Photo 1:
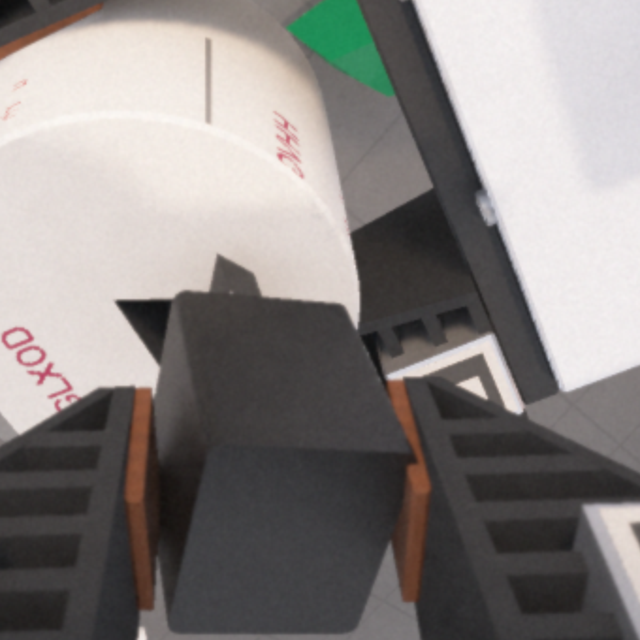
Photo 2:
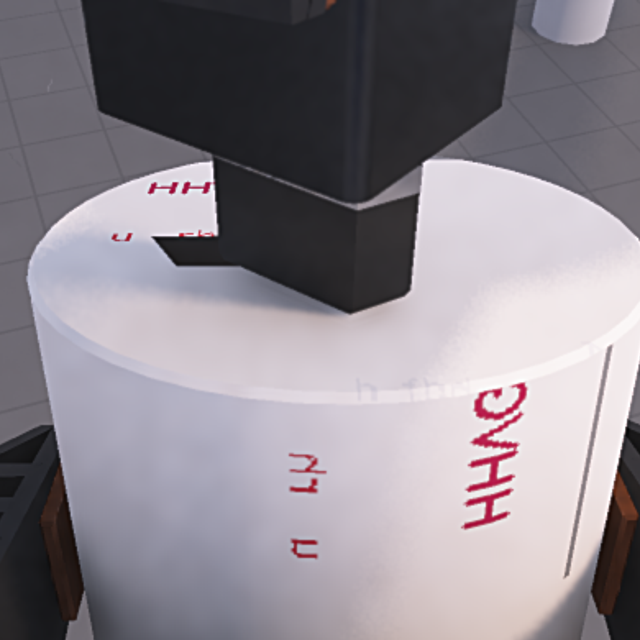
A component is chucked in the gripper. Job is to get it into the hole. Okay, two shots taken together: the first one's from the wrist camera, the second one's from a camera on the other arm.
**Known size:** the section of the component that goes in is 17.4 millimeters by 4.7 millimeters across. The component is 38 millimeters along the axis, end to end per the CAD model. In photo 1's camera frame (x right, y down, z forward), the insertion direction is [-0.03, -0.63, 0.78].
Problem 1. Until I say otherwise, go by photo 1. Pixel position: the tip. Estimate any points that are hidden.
(222, 316)
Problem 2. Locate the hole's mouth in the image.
(179, 350)
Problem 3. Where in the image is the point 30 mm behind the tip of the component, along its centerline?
(271, 486)
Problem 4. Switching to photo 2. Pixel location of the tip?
(301, 273)
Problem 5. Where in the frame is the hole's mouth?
(264, 250)
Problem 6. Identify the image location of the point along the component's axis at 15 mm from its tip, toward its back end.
(300, 89)
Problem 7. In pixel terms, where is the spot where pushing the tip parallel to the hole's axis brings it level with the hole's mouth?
(301, 286)
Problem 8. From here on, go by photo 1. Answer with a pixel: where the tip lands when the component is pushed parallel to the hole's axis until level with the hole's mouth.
(222, 310)
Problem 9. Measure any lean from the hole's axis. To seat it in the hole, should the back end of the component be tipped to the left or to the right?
left
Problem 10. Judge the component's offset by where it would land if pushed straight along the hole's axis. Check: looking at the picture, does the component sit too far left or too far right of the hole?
Too far right
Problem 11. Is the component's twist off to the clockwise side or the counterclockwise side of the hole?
clockwise
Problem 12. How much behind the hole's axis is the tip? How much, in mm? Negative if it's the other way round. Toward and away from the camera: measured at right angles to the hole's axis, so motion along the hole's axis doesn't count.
-6
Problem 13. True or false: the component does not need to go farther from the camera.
False
